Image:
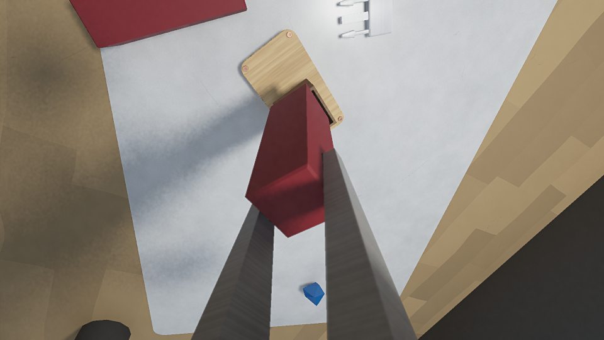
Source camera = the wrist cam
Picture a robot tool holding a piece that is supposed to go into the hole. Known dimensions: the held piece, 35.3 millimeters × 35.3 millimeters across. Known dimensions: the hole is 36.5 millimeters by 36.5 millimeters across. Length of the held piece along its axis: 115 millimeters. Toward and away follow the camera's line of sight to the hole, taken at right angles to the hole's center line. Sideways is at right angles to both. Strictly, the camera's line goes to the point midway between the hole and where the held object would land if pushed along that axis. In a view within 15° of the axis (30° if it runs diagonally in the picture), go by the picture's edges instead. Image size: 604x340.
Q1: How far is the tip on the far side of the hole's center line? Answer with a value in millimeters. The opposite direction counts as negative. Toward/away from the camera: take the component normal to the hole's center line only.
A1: -12.2
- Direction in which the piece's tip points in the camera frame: [0.01, -0.58, 0.81]
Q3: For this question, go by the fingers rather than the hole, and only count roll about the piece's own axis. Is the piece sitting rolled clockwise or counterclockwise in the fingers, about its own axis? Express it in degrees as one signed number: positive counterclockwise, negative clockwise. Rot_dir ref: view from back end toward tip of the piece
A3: 0
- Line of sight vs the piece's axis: 23°
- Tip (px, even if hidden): [299, 111]
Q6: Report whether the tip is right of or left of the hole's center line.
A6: Left
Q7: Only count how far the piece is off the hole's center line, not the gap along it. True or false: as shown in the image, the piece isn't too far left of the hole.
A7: False
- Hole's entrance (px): [307, 118]
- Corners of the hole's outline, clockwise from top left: [279, 114], [313, 89], [333, 122], [301, 144]
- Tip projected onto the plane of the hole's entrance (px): [298, 108]
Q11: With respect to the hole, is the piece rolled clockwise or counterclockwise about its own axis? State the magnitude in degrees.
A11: 0°
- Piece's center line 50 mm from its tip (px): [298, 140]
